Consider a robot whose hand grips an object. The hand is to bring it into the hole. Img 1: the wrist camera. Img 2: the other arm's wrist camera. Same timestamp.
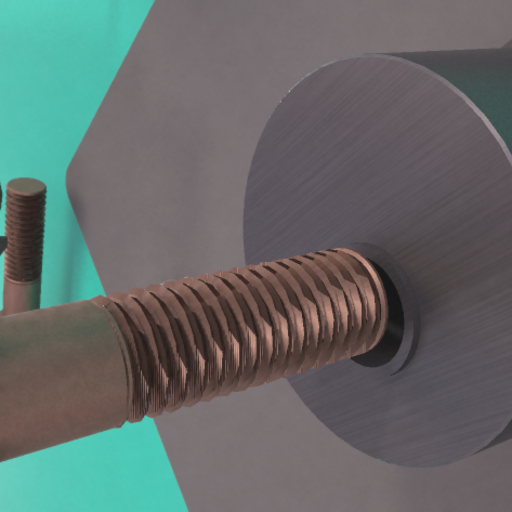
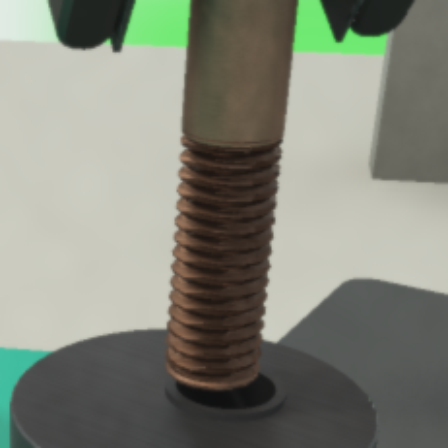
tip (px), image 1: [351, 299]
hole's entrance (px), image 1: [361, 311]
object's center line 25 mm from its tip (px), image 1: [238, 328]
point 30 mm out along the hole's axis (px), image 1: [228, 346]
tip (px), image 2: [211, 370]
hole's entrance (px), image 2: [225, 386]
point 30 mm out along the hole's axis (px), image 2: [238, 251]
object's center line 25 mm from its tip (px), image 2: [221, 257]
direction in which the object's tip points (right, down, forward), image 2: [0.00, 0.87, 0.49]
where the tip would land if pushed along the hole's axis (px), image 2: [209, 386]
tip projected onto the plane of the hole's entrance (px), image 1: [365, 296]
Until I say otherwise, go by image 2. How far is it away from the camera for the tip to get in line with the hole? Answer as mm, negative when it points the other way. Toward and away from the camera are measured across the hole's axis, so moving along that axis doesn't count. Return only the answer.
0.7
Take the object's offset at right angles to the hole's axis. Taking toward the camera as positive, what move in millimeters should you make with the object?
-0.7 mm
